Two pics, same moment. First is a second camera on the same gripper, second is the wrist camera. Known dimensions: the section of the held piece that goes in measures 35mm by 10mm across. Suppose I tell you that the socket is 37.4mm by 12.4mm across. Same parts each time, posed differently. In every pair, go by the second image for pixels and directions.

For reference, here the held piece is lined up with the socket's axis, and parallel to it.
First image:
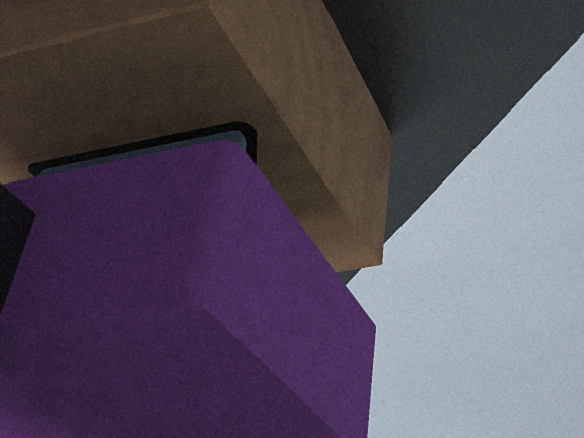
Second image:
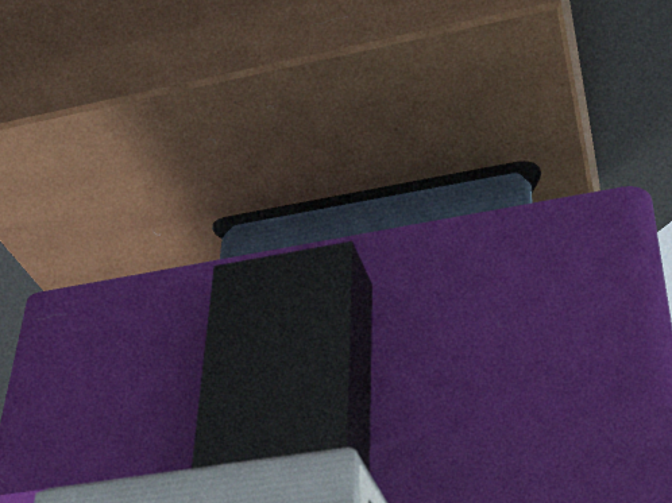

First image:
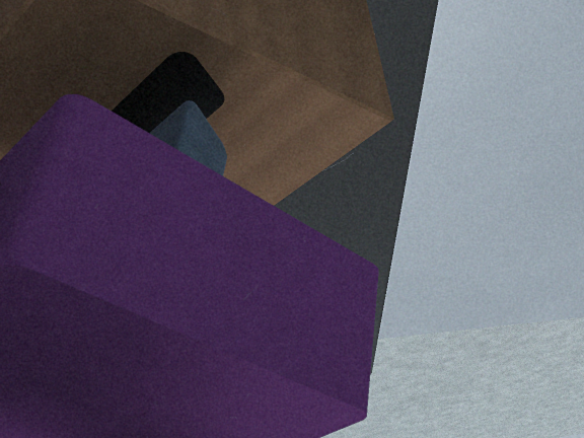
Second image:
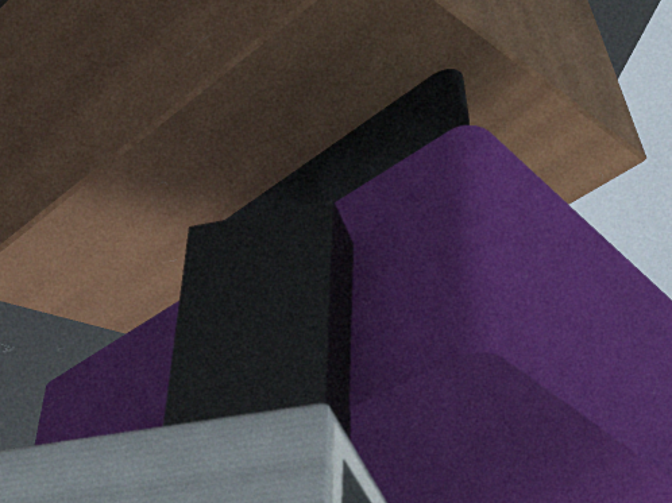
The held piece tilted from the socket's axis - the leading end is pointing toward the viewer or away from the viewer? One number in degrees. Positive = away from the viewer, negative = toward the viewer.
12
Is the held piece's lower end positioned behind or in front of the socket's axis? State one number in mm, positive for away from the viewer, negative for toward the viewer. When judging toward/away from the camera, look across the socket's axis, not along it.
-1.3
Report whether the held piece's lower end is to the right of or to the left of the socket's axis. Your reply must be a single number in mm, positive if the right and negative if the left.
1.7
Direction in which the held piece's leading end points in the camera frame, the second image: [0.00, -0.85, 0.53]

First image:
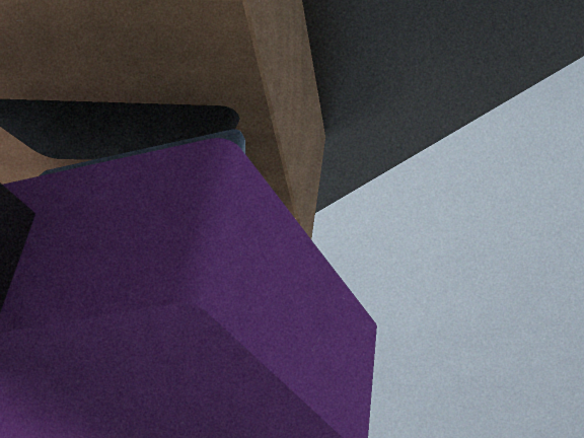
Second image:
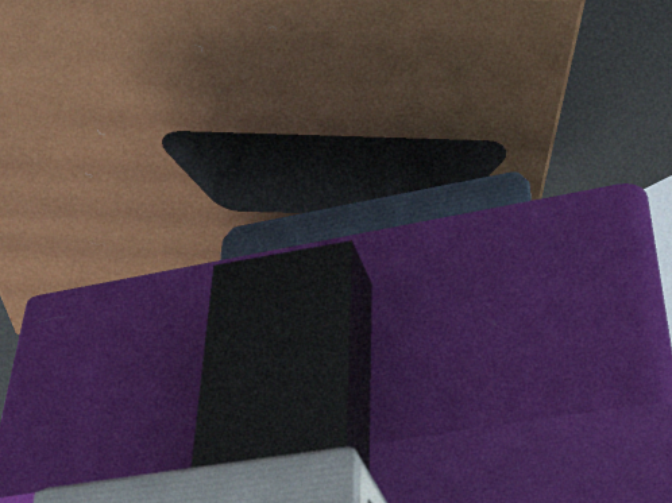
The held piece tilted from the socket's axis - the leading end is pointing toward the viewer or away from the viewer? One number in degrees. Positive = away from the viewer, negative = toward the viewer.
0
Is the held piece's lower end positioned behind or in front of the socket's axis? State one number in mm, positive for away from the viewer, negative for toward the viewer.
3.5
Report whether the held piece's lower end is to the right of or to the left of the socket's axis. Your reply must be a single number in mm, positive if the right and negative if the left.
5.4
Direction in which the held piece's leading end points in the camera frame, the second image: [0.00, -0.85, 0.53]

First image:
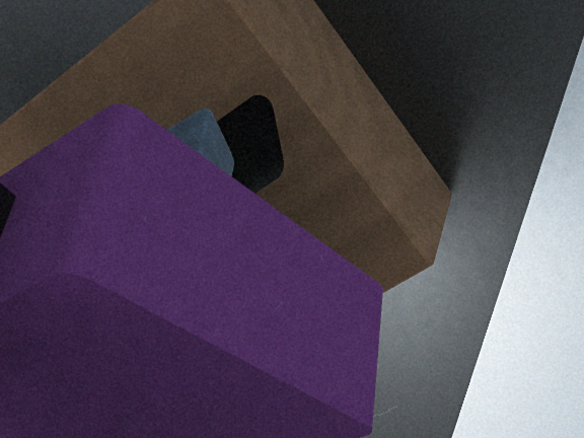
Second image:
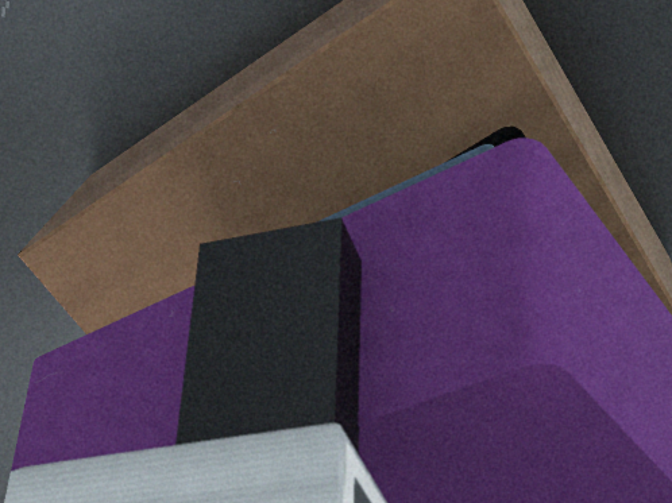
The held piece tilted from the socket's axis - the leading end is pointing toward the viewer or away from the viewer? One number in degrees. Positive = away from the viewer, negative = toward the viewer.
-26
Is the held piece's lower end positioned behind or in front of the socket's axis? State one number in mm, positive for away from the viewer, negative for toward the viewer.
-5.2
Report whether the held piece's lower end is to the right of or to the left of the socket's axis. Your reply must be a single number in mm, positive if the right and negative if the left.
-3.4
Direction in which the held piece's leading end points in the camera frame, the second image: [0.00, -0.85, 0.53]
